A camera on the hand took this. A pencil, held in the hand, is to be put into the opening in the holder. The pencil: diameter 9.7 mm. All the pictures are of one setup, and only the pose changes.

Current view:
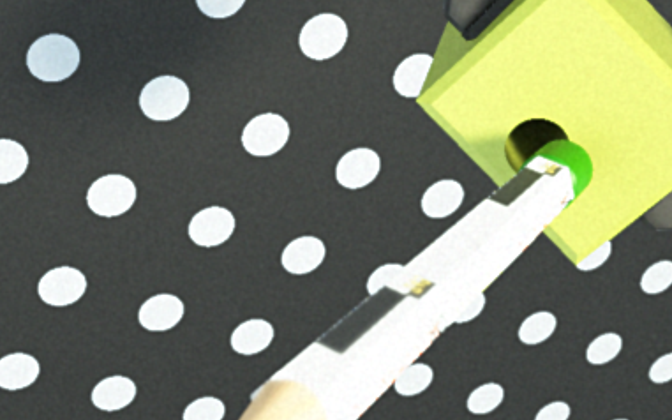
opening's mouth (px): [537, 149]
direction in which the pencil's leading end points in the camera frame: [0.48, -0.26, 0.84]

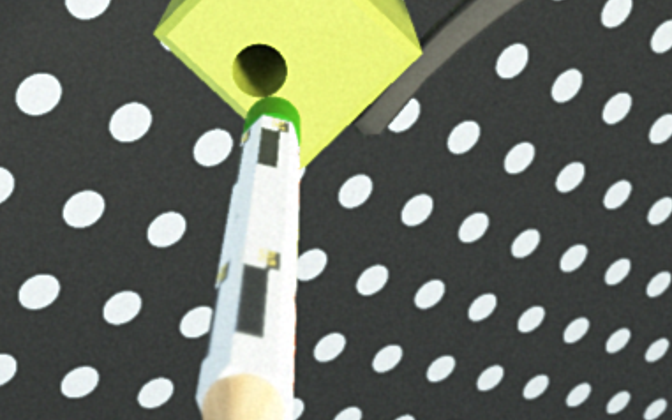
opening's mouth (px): [259, 70]
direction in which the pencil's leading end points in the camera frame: [0.04, -0.34, 0.94]

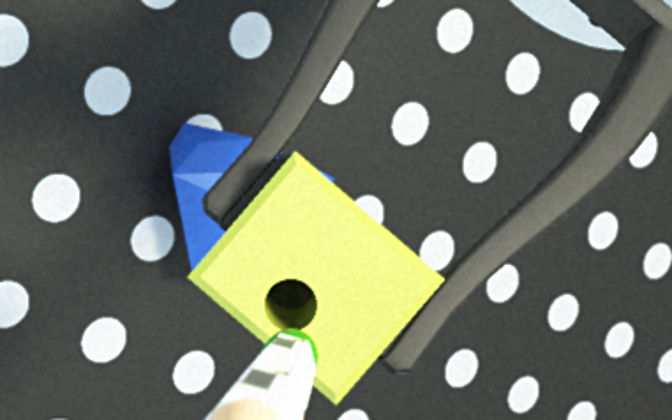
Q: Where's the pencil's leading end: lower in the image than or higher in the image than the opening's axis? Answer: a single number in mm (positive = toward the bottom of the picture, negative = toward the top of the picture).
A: 4.6
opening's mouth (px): [290, 305]
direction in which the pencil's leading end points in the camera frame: [0.07, 0.06, 1.00]

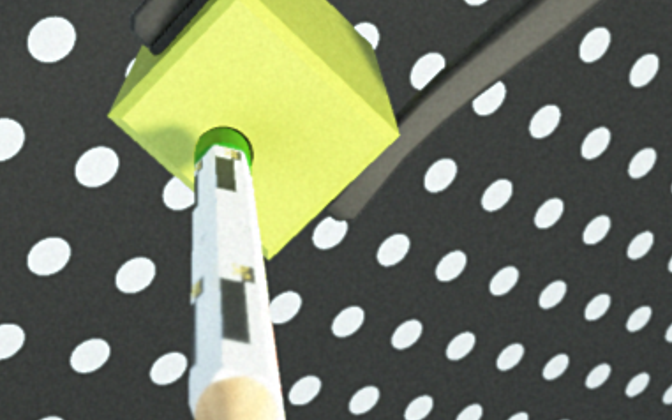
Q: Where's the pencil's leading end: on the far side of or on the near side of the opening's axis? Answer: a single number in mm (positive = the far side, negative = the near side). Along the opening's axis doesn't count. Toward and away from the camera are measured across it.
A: -3.9
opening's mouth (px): [223, 155]
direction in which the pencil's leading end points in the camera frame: [-0.05, -0.29, 0.96]

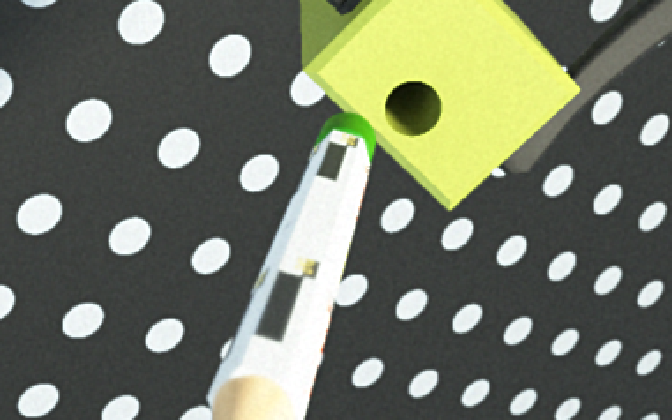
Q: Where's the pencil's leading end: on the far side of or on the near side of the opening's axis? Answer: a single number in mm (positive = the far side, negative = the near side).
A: -5.4
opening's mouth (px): [413, 108]
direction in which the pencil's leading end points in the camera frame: [0.16, -0.31, 0.94]

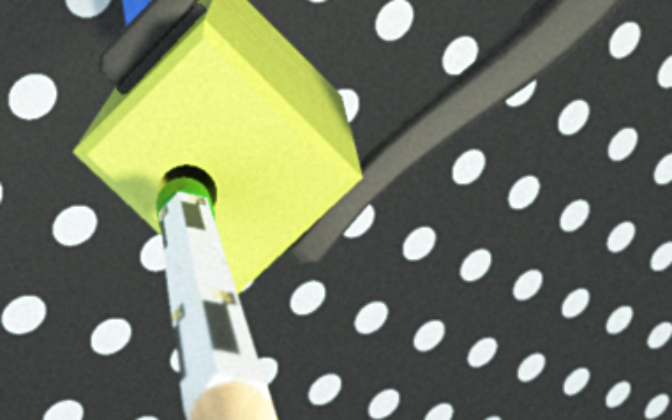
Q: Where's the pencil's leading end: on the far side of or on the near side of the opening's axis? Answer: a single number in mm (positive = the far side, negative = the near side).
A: -1.4
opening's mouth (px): [187, 193]
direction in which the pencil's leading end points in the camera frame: [-0.11, -0.20, 0.97]

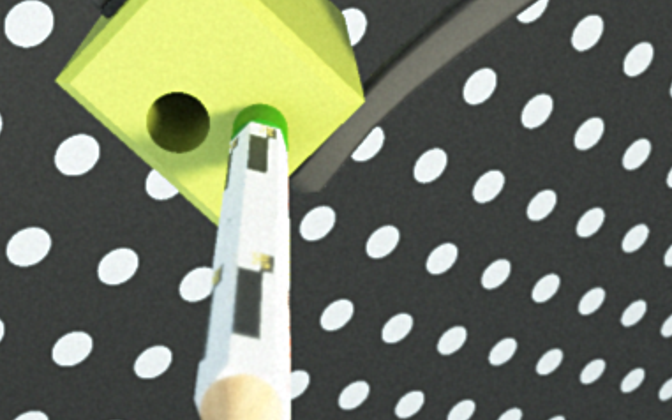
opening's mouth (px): [178, 122]
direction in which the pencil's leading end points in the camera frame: [0.02, -0.33, 0.95]
